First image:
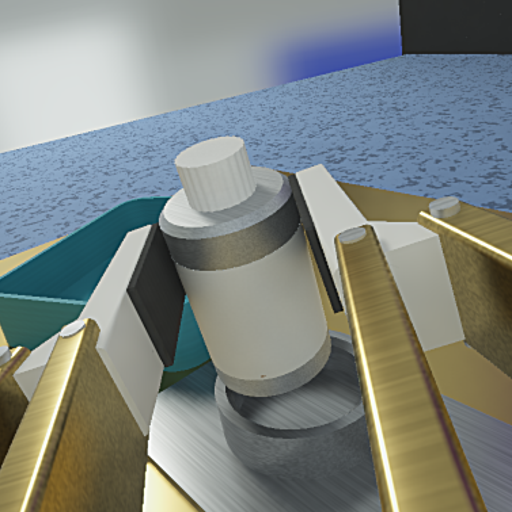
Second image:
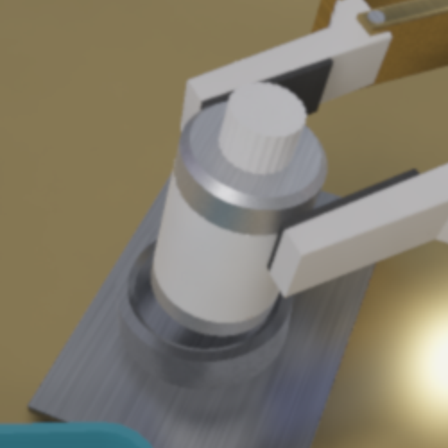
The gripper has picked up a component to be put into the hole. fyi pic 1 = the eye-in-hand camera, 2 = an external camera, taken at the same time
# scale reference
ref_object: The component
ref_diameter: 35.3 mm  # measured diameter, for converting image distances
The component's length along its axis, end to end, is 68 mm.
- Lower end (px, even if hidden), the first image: (273, 356)
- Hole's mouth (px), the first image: (297, 376)
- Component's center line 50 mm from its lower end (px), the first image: (228, 213)
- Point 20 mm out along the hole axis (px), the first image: (288, 320)
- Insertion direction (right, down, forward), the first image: [0.18, 0.91, 0.37]
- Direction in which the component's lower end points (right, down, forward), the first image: [0.27, 0.84, 0.47]
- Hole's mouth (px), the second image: (204, 285)
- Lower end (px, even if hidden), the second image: (212, 285)
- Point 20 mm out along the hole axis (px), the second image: (206, 241)
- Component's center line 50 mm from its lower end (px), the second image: (250, 163)
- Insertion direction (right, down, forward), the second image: [-0.02, 0.68, 0.73]
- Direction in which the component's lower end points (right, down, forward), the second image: [-0.17, 0.65, 0.74]
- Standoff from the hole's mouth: 7.8 mm
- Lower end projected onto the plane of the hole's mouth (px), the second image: (211, 301)
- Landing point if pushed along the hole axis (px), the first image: (277, 377)
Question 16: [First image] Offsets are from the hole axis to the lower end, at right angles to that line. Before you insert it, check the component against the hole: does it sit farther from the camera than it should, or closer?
Farther
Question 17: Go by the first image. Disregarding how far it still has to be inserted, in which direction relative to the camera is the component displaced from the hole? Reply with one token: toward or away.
away
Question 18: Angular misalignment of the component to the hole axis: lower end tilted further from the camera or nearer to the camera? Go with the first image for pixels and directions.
Further
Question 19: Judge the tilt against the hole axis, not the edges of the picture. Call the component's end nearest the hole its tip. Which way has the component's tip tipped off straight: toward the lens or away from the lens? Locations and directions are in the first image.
Away from the lens, by 7°.
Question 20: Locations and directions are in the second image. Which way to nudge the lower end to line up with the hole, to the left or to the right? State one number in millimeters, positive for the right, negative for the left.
-2.3
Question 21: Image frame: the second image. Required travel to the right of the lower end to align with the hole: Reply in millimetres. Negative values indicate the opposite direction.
-2.3
